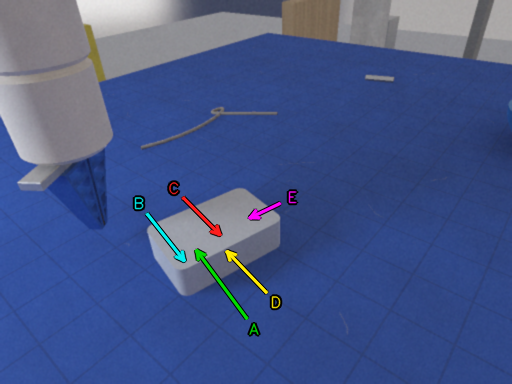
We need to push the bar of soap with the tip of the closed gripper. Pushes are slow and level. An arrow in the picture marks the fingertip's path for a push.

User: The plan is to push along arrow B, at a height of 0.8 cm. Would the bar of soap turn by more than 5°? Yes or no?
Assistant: Yes
